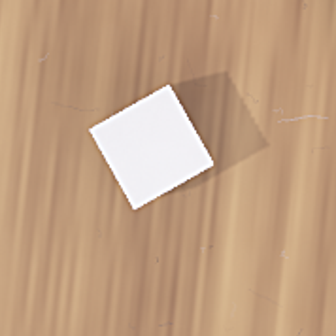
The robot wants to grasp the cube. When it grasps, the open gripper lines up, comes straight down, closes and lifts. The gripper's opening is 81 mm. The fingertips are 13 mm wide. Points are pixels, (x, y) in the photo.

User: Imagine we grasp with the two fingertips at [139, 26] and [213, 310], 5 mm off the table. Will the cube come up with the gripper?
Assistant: Yes.
